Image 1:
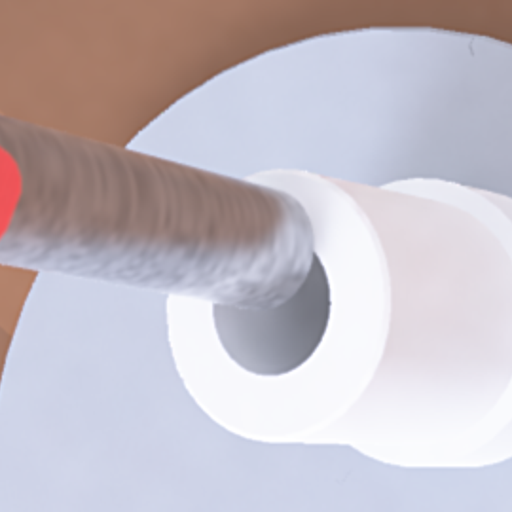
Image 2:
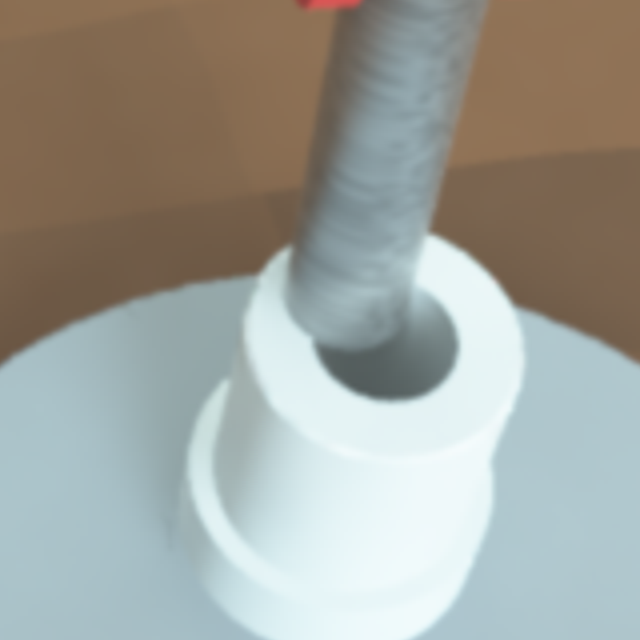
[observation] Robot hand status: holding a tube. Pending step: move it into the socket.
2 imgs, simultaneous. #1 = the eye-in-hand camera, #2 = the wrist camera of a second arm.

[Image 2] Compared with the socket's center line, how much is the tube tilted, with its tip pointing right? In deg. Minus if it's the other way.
2
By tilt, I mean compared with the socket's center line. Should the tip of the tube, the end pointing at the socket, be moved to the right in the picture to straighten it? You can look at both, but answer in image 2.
No
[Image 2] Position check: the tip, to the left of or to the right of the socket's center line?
Left
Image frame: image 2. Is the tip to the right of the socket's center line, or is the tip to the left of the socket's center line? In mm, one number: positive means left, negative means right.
4.2
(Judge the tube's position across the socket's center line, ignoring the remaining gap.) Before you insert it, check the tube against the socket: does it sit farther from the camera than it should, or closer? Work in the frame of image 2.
Farther
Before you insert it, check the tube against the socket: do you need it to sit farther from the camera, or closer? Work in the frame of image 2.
Closer
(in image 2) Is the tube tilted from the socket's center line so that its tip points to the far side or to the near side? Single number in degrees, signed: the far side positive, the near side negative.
-1
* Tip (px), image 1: (262, 248)
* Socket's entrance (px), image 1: (270, 303)
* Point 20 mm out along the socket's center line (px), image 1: (118, 285)
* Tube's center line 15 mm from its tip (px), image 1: (151, 223)
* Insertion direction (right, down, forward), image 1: [0.70, 0.12, 0.70]
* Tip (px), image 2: (345, 296)
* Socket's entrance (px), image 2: (385, 337)
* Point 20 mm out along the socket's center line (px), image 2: (429, 200)
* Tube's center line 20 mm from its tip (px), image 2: (378, 150)
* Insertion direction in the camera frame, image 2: [-0.12, 0.59, 0.80]
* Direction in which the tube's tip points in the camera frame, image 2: [-0.09, 0.61, 0.79]
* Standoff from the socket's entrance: 1.0 mm
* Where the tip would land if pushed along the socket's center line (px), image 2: (343, 302)
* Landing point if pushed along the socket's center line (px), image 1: (269, 250)
